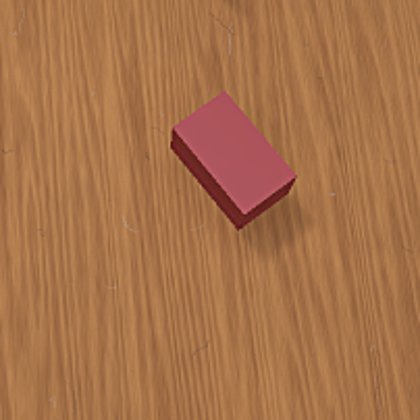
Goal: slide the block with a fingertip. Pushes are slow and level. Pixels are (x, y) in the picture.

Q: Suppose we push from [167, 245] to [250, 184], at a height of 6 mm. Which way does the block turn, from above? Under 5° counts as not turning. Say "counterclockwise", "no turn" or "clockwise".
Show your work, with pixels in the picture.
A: In the picture, it goes mostly right.
The center of mass is at [231, 161]. Projected to the push's height, it's at [230, 165].
The push's line passes below the center of mass.
Pushing right, below the center of mass, turns it counterclockwise.
Answer: counterclockwise
